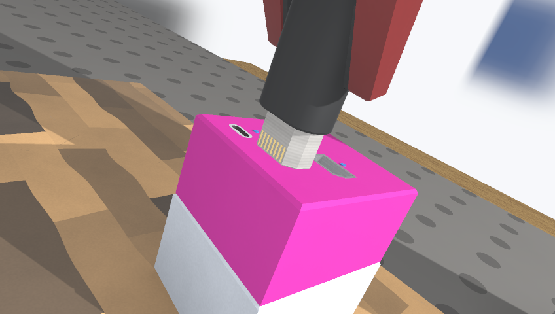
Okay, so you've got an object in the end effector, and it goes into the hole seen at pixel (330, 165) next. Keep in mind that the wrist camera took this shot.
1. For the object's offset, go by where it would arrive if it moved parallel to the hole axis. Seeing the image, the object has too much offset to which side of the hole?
The left

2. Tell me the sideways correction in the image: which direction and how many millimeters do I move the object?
Right, 13.7 mm

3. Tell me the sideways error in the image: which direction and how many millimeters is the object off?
Left, 13.7 mm

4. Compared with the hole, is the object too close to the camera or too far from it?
Too close

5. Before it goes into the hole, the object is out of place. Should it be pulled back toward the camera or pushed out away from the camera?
Pushed out

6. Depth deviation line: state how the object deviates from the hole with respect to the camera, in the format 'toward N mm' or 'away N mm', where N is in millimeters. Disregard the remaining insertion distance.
toward 35.9 mm
